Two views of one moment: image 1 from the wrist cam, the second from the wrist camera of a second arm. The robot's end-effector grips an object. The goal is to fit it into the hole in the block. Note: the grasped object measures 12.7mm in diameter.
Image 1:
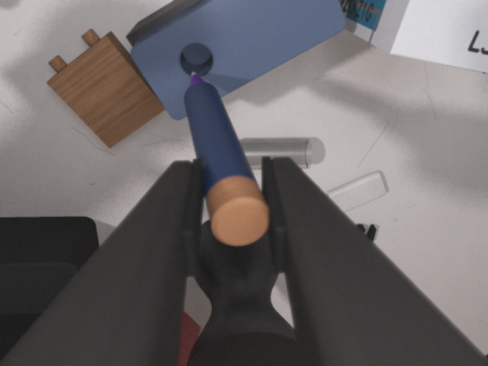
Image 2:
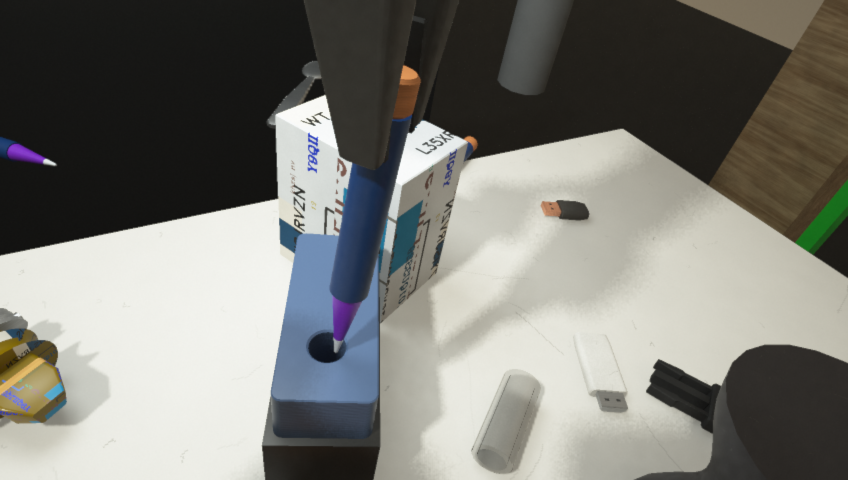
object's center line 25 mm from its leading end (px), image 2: x=346, y=300
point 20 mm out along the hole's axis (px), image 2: x=329, y=309
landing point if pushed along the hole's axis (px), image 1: x=193, y=72
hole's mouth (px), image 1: x=196, y=61
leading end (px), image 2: x=336, y=351
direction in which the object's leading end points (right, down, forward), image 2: [-0.24, 0.79, 0.57]
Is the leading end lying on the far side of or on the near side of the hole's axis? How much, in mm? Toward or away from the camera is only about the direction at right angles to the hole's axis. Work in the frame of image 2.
near side, 3.4 mm
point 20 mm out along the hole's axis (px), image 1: x=196, y=74
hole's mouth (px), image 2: x=327, y=345
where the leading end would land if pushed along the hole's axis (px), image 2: x=335, y=354
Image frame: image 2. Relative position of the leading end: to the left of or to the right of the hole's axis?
right
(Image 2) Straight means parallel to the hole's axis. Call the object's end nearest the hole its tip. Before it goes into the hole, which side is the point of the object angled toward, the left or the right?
It's angled toward the left.
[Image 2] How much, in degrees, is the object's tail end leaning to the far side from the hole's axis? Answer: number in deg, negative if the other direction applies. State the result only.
4
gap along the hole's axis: 1.6 mm
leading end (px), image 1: x=193, y=73
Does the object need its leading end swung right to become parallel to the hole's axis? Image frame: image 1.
yes
